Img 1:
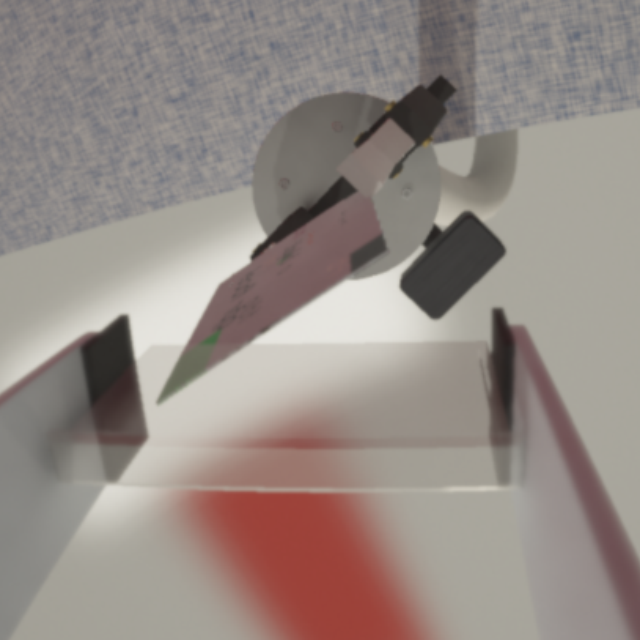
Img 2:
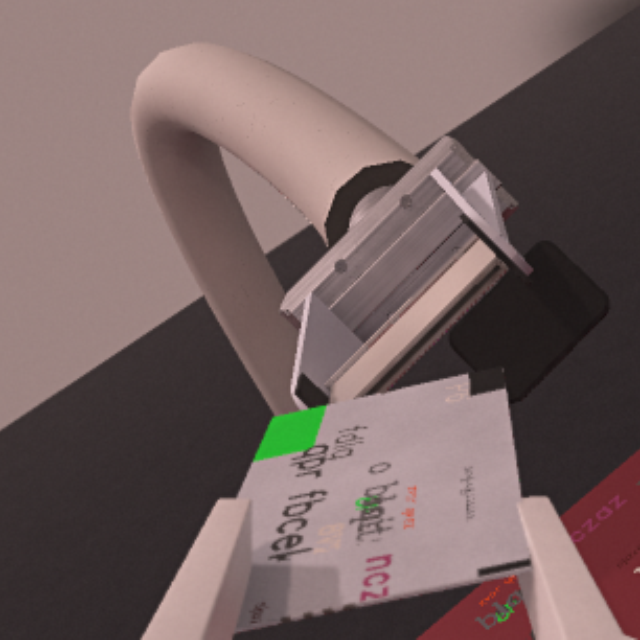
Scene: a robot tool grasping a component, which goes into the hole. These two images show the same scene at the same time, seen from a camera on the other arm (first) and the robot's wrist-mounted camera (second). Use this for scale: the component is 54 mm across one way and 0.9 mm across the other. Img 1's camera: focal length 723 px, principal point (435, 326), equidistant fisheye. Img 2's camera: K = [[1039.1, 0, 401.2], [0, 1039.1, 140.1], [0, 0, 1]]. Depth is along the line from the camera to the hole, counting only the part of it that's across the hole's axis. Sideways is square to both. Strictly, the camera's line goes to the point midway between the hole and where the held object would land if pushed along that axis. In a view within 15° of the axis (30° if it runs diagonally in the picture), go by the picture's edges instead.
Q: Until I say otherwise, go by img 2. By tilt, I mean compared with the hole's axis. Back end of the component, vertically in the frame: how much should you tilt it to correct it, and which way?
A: 5°, up
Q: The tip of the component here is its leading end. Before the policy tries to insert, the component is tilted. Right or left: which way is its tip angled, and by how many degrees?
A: Right, 4 degrees
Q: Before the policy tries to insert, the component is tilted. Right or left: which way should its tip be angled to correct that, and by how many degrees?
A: Left, 4 degrees
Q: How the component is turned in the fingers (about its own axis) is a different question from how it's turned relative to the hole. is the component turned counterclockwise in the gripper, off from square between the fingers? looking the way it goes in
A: yes
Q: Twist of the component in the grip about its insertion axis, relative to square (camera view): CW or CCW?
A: CCW
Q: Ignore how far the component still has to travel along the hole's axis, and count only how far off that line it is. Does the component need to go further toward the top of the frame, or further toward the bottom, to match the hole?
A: Further toward the top
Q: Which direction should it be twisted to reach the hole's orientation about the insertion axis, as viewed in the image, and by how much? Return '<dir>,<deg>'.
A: counterclockwise,31
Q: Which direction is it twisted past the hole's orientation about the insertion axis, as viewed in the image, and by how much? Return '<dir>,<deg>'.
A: clockwise,31
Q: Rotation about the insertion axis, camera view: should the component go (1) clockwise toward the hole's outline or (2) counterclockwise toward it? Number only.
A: 2
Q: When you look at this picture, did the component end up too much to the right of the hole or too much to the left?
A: left
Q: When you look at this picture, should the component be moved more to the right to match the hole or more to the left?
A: right
